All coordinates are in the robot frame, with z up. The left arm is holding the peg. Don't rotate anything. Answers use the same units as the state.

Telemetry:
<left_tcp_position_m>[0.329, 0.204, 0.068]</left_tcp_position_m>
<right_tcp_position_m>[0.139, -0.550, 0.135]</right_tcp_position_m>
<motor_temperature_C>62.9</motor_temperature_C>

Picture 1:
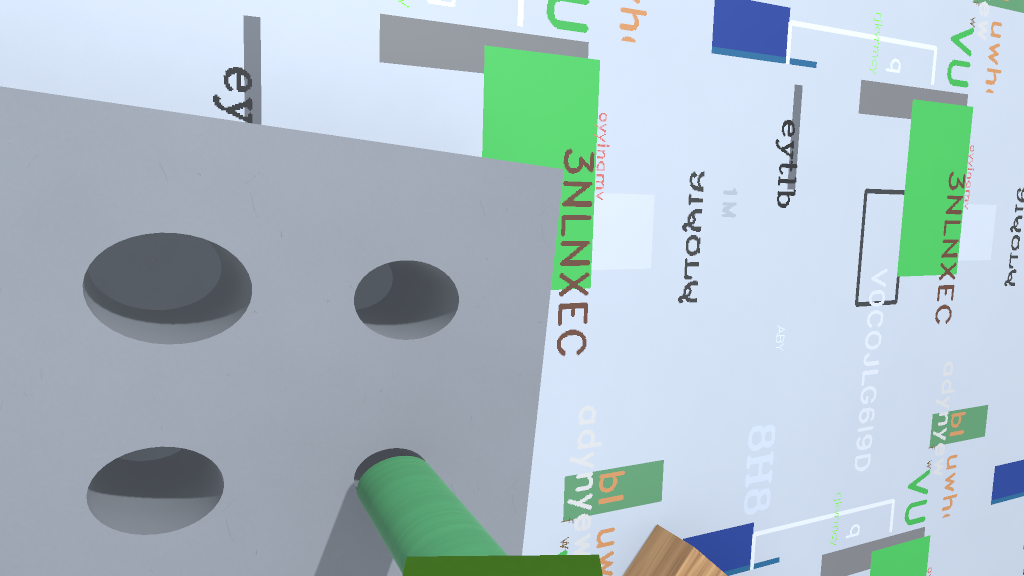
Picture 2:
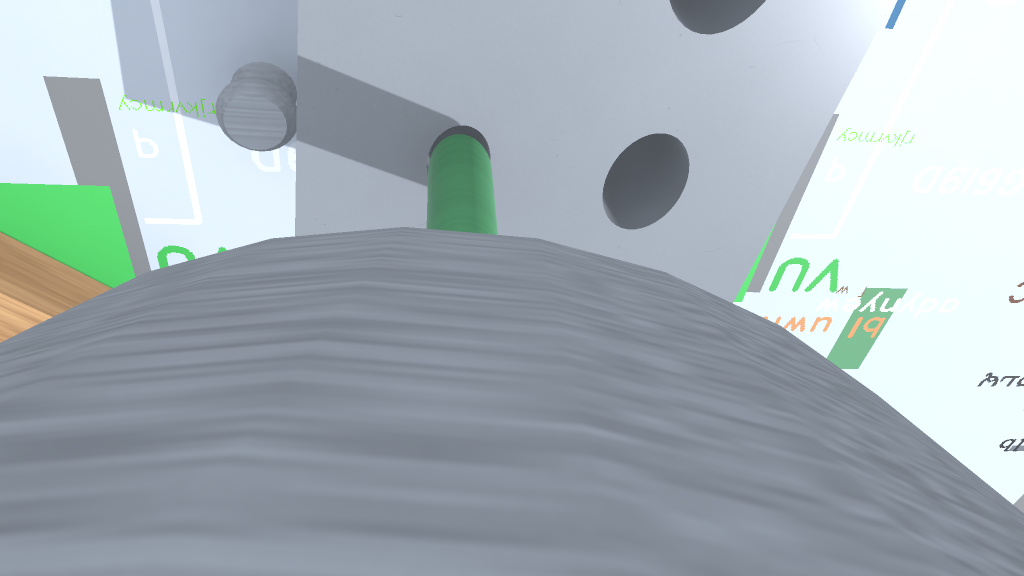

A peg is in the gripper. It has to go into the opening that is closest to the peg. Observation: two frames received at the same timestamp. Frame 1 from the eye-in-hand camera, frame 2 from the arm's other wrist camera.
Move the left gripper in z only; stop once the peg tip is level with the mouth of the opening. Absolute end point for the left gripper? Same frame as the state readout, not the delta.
[0.329, 0.204, 0.063]
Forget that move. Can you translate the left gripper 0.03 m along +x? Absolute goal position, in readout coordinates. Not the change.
[0.359, 0.204, 0.068]
